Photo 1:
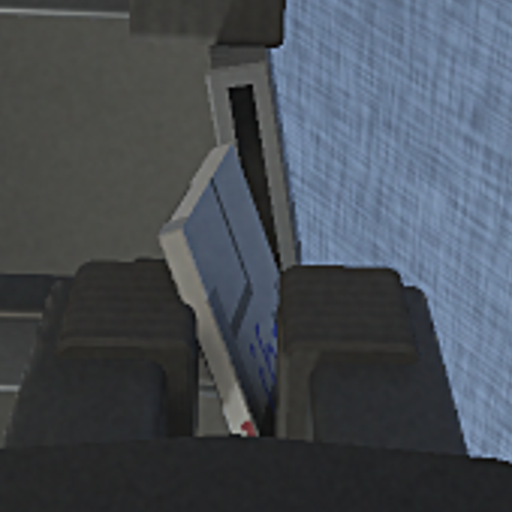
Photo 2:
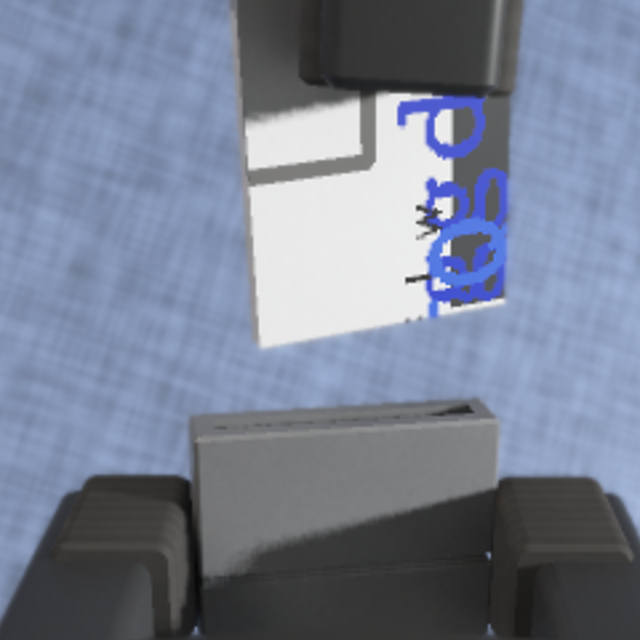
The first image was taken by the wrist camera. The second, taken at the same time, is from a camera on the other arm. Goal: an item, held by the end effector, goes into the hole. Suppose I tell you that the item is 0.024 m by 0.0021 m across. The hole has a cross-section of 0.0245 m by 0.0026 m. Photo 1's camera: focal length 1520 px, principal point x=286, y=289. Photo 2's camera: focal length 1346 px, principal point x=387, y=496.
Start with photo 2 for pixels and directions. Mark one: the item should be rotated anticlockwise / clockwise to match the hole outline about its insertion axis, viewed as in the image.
clockwise

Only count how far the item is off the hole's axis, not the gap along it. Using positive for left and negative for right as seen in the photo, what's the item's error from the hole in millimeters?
-3.3 mm

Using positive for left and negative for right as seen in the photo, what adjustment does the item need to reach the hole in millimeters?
+3.3 mm

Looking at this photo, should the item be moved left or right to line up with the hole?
It should be moved left.

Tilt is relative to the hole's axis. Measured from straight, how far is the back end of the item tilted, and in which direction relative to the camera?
7°, toward the camera

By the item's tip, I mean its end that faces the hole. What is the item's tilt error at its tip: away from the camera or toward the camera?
The tip is off by 7° away from the camera.

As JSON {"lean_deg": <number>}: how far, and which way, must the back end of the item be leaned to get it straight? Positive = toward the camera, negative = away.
{"lean_deg": -7}

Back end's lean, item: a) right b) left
b

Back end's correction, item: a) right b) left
a

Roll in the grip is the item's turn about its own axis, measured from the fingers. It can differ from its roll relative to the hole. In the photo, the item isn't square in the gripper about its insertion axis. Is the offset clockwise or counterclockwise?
Counterclockwise

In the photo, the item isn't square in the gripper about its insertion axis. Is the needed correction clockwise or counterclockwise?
Clockwise
